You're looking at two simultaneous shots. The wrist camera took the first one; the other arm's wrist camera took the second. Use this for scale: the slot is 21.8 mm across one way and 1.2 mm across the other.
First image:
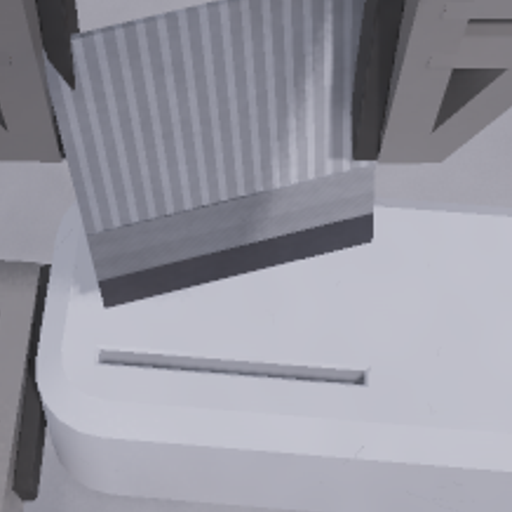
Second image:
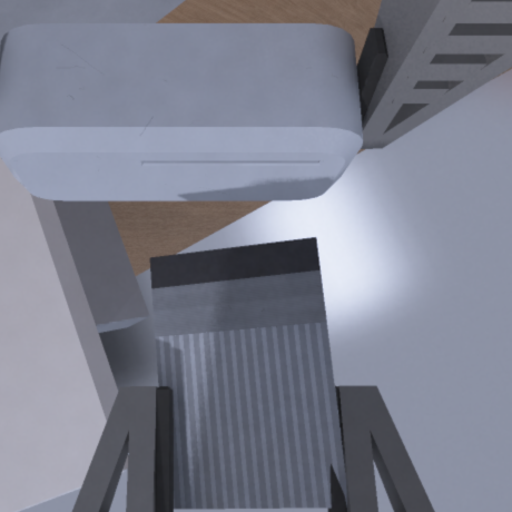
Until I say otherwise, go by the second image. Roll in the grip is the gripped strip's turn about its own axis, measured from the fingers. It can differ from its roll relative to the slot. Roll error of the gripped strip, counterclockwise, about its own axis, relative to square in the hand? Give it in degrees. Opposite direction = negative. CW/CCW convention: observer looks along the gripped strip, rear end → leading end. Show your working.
Across its leading end, its midline runs from (152, 257) to (314, 237)
Square in the fingers, that would run from (147, 255) to (315, 240)
So it's rolled about 14° counterclockwise
So: 14

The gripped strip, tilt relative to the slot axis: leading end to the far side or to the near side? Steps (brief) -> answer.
If it were straight, the gripped strip would be seen about 77° from end-on
It's seen about 82° from end-on
Its rear end leans 82 - 77 = 5° to the far side, so its leading end points to the near side
So: near side

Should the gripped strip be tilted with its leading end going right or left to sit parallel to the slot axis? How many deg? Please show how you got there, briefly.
Leading end at (230, 247)
20 mm back along its center line: (246, 416)
If it were straight, that would be at (234, 417)
The difference has a component of 12.0 px right
At about 8.62 px/mm, that's 12.0 / 8.62 = 1.4 mm
Its rear end leans asin(1.4 / 20) = 4° that way, so its leading end points left
So: right, 4°

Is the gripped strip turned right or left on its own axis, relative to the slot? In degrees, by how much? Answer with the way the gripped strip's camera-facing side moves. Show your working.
Across its leading end, its midline runs from (152, 257) to (314, 237)
Matched to the slot, that would run from (146, 254) to (313, 241)
So it's rolled about 19° left
So: left, 19°

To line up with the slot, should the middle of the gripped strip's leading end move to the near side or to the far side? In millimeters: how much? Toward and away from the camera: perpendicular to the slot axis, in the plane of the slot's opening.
near side, 3.4 mm

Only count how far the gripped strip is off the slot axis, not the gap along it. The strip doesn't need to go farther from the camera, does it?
No, it doesn't.
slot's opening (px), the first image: (231, 365)
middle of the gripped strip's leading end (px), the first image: (238, 271)
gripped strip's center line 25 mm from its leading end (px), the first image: (216, 58)
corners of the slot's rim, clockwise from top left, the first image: (99, 347), (365, 369), (365, 383), (97, 361)
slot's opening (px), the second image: (231, 163)
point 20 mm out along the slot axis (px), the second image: (235, 327)
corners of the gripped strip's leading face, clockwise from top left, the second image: (151, 257), (314, 236), (315, 237), (153, 257)
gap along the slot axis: 9.9 mm
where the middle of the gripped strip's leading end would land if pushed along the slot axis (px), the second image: (228, 172)
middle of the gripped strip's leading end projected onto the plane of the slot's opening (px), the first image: (236, 327)

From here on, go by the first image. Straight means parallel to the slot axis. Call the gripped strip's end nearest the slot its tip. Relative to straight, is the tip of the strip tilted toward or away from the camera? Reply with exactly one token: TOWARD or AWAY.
TOWARD

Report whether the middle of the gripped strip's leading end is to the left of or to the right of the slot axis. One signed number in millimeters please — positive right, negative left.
0.3
